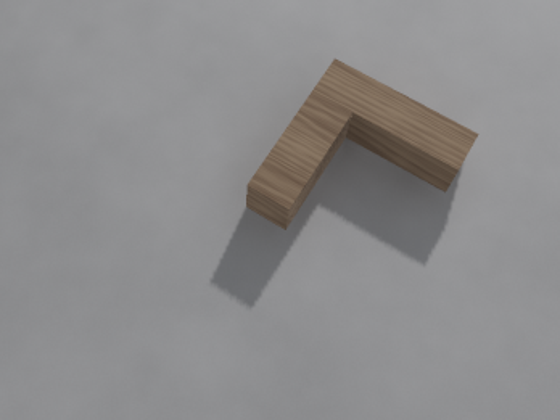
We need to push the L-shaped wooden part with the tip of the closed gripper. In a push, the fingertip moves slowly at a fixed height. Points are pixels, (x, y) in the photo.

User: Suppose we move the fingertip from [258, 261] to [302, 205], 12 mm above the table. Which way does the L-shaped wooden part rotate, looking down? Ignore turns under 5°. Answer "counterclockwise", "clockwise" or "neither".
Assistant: neither
